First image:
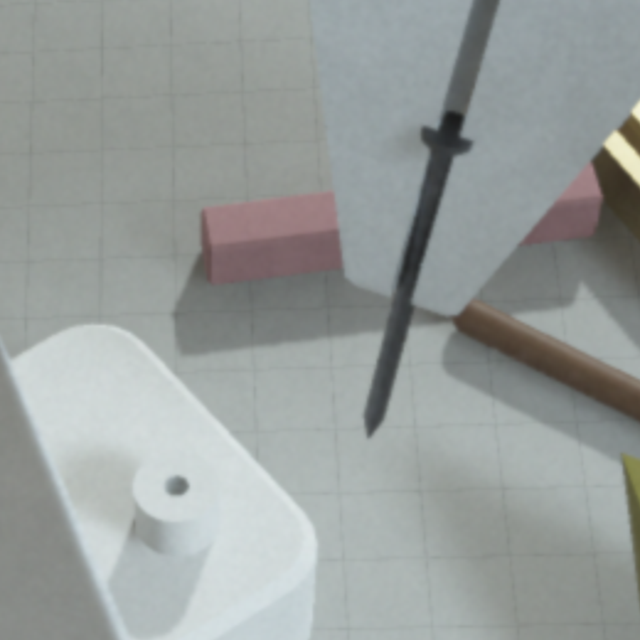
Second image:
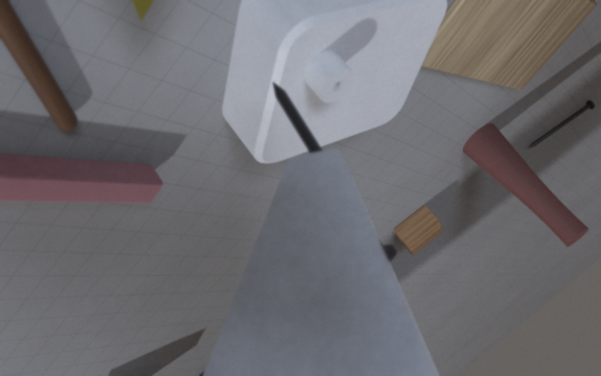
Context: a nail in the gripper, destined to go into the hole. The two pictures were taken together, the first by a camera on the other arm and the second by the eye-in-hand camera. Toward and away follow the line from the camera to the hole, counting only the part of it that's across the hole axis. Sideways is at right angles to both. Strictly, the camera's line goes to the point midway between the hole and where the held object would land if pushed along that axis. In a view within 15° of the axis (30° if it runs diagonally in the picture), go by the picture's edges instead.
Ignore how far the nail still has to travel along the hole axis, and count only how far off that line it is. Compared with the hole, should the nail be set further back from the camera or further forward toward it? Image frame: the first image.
Further forward
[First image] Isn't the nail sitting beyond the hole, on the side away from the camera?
Yes
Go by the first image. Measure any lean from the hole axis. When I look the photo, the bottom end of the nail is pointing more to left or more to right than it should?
left
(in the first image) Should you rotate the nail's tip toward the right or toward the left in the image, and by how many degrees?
Toward the right, 7°
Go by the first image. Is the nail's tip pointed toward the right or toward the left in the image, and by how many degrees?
Toward the left, 7°
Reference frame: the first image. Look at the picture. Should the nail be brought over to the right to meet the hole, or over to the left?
left
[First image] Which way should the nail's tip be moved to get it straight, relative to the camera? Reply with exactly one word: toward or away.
away
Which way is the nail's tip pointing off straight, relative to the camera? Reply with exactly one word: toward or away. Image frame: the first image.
toward
